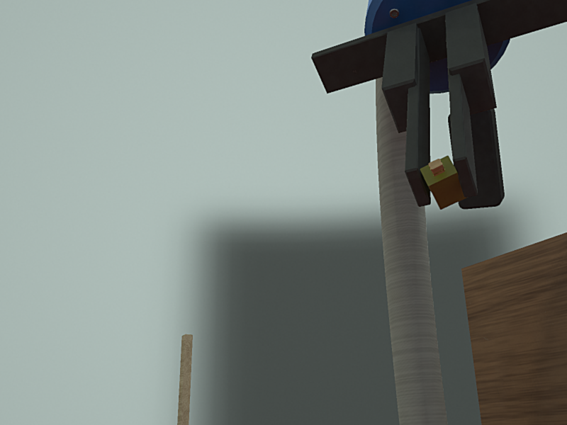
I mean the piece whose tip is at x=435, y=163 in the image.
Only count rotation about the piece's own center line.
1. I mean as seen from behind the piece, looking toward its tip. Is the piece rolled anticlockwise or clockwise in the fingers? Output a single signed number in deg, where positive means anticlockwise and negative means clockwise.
-16

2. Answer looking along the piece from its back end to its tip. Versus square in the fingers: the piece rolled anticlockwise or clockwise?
clockwise

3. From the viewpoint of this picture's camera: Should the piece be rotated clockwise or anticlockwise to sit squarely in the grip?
clockwise

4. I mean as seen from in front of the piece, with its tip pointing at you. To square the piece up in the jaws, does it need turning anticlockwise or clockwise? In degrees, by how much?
clockwise, 16°
